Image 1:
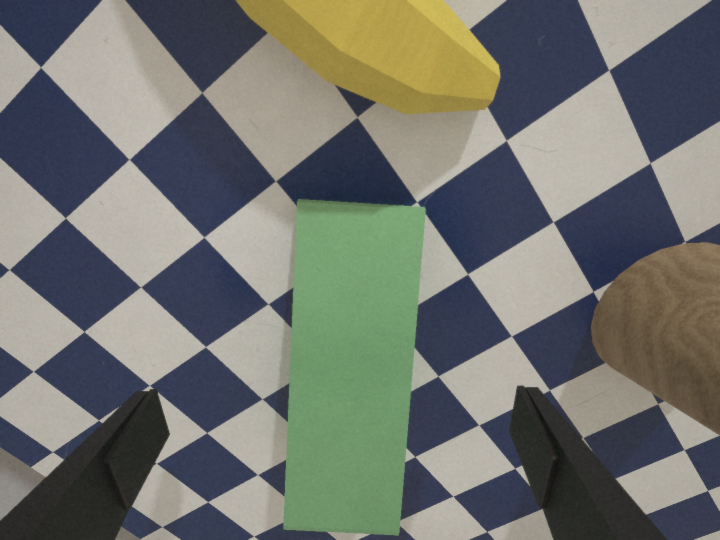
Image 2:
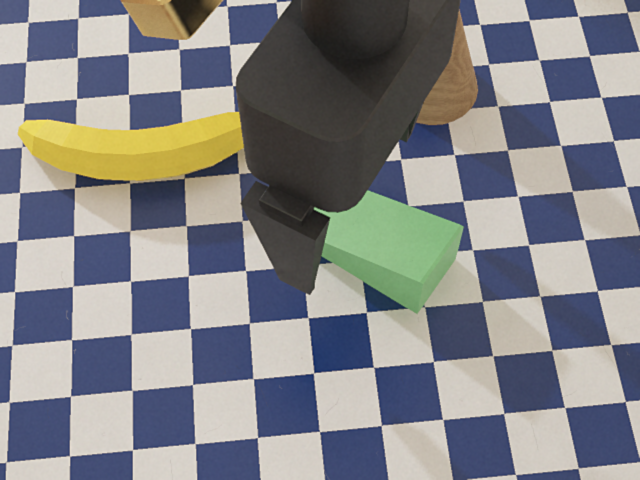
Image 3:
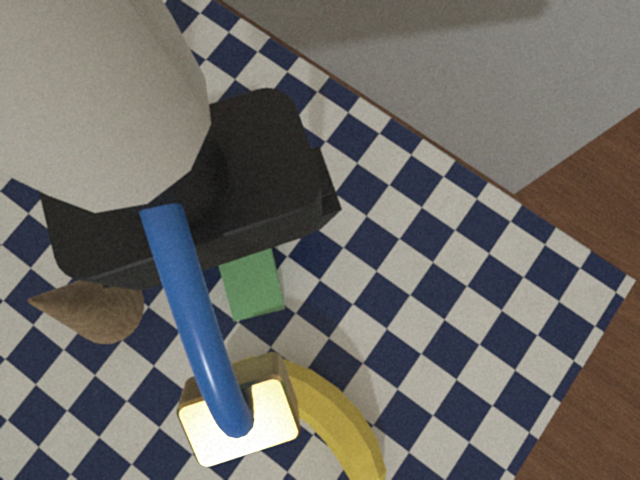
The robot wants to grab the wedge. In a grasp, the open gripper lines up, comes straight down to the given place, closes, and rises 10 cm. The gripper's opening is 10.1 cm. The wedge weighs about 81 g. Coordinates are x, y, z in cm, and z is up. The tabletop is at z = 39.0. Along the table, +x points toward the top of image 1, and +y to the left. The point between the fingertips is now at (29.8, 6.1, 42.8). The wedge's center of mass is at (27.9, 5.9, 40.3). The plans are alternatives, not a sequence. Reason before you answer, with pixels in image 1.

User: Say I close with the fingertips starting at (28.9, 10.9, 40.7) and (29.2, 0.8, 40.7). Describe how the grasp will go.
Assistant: Open fingertips: (202, 382) and (496, 378)
Their height above the table: 1.7 cm
Way in: clear.
The fingers overlap it by 0.9 cm from their tips.
Width at the pads: 4.1 cm
Once gripped, the pads press on it about 5° from head-on.
Weight: about 81 g
Center of mass: (349, 397), 1.1 cm horizontally from the middle of where it's gripped
The pads can hold that.
Answer: It's held firmly, and lifts cleanly.

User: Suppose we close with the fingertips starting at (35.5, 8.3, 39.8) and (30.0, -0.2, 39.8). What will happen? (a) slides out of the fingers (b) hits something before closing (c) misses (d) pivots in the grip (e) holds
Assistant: Open fingertips: (266, 190) and (522, 345)
Their height above the table: 0.8 cm
Way in: clear.
The fingers overlap it by 0.6 cm from their tips.
They meet a corner or a slope.
That's too steep for friction to hold.
Answer: a

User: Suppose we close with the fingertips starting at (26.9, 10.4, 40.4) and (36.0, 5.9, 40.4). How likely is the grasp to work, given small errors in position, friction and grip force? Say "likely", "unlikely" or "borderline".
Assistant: Open fingertips: (226, 419) and (344, 179)
Their height above the table: 1.4 cm
Way in: clear.
The fingers overlap it by 0.4 cm from their tips.
They meet a corner or a slope.
That's too steep for friction to hold.
Answer: unlikely
